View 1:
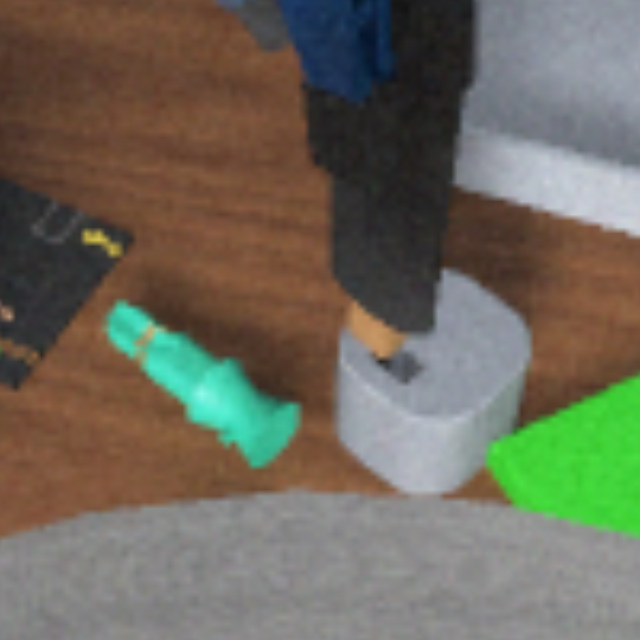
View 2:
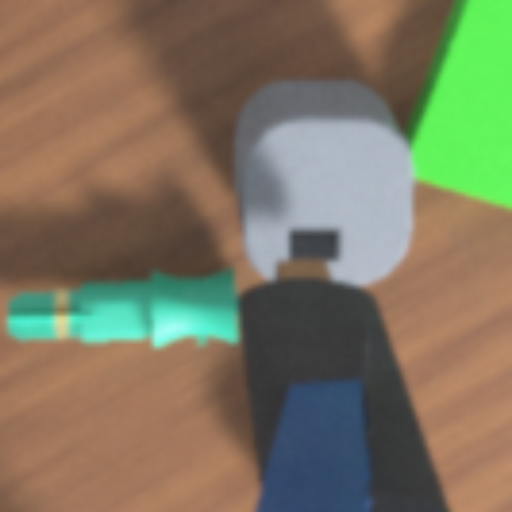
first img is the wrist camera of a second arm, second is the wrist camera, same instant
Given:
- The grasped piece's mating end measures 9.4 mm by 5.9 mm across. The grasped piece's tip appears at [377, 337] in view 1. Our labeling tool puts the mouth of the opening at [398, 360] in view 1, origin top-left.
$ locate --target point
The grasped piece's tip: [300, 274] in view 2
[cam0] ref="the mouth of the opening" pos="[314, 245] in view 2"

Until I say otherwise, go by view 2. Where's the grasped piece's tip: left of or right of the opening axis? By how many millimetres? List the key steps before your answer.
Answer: Tip at [300, 274], opening at [314, 245]
Gap along the axis ≈ 6.8 mm
Pushed straight in, it lands at [297, 259]
Its miss has a component of 20.5 px left
Scale that way ≈ 5.37 px/mm
Offset = 20.5 / 5.37 = 3.8 mm
Answer: left, 3.8 mm
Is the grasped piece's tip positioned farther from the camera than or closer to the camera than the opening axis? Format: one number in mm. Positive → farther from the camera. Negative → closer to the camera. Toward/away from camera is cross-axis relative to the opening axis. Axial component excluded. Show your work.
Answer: View 2: tip at [300, 274], opening at [314, 245]
View 1: tip at [377, 337], opening at [398, 360]
Let g be the gap along the axis, d the offset away from view 2's camera, and s the offset to the right in view 2
s ≈ -3.8 mm
In view 2 it looks 4.3 mm out along the axis: 0.38 g + 0.92 d + 0.02 s = 4.3
In view 1 it looks 3.7 mm out along the axis: 0.6 g - 0.74 d - 0.3 s = 3.7
Solving: g = 6.7 mm, d = 2.0 mm
Answer: 2.0
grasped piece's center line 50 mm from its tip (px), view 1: [392, 141]
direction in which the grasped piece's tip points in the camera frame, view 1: [-0.02, 0.47, 0.88]
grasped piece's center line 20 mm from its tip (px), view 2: [311, 320]
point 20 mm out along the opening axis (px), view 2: [326, 288]
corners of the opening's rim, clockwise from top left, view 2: [289, 230], [340, 229], [339, 259], [288, 261]
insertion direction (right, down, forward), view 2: [-0.13, -0.25, 0.96]
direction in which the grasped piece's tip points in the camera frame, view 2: [-0.13, -0.25, 0.96]
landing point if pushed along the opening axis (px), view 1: [375, 359]
